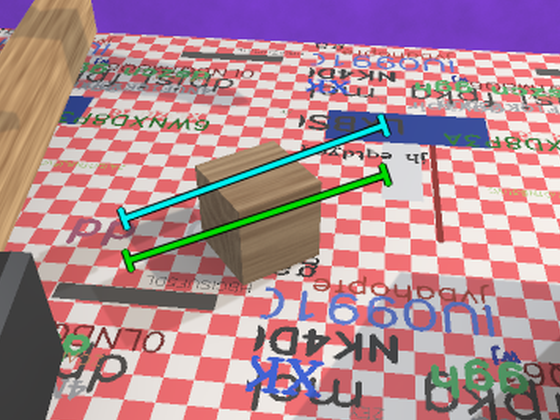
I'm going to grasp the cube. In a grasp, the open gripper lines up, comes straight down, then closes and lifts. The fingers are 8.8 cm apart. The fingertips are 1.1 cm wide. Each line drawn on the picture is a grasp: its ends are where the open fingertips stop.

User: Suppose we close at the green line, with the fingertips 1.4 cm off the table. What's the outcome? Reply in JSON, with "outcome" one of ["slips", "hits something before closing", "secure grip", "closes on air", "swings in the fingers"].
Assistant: {"outcome": "secure grip"}
